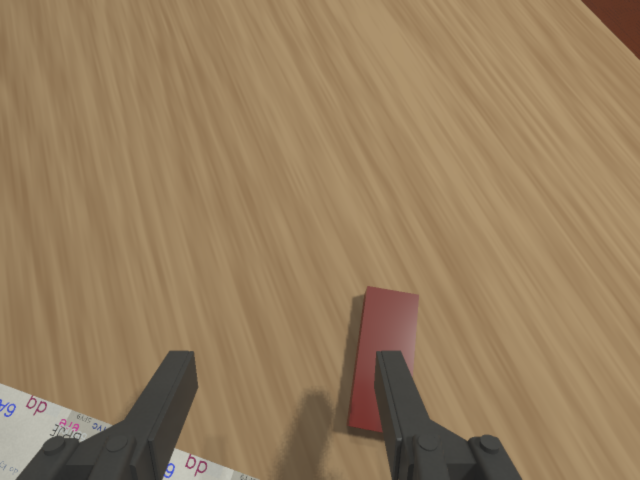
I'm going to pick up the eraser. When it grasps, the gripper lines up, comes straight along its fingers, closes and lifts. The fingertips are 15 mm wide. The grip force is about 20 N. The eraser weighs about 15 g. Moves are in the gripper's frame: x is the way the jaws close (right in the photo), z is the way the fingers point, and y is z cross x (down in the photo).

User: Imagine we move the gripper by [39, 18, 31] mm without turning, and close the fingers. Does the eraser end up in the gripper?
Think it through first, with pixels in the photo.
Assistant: Open fingertips: [311, 357] and [452, 357]
Their height above the table: 14 mm
Way in: clear.
The fingers overlap it by 7 mm from their tips.
Width at the pads: 25 mm
Once gripped, the pads press on it about 15° from head-on.
Weight: about 15 g
Center of mass: [383, 358]
The pads can hold that.
Answer: Yes

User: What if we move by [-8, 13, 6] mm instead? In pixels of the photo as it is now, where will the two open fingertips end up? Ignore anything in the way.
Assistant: [184, 387] and [349, 386]

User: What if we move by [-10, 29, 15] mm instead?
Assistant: [188, 403] and [340, 403]
